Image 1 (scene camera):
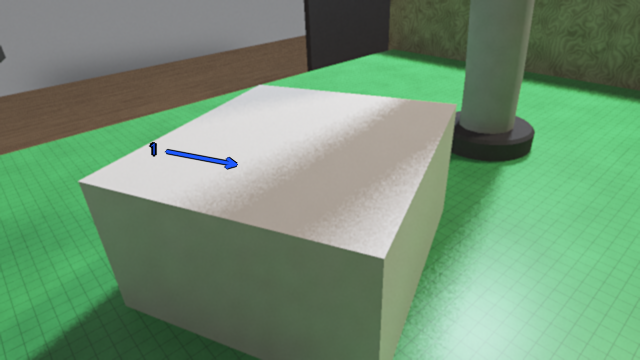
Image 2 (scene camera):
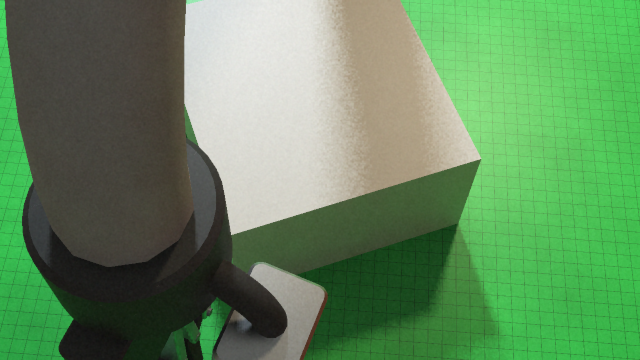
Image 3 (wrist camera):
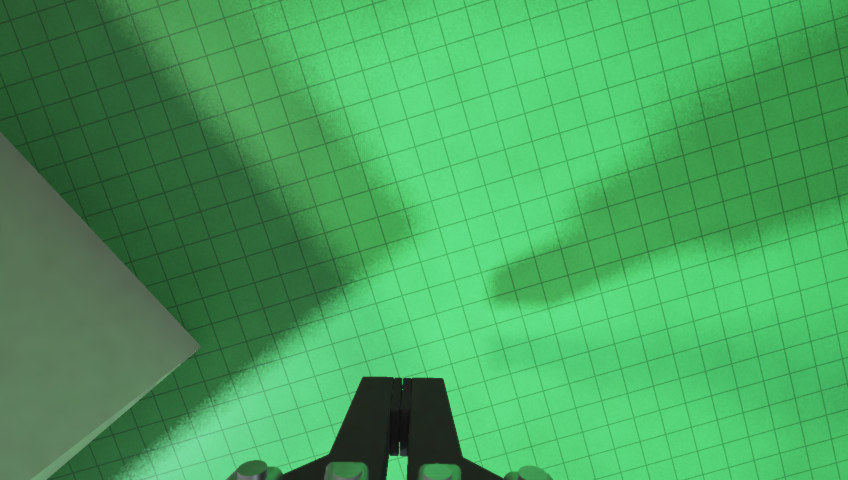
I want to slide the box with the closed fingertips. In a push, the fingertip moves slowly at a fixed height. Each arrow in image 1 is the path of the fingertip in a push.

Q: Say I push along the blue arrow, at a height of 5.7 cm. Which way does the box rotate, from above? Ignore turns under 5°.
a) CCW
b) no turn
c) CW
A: b
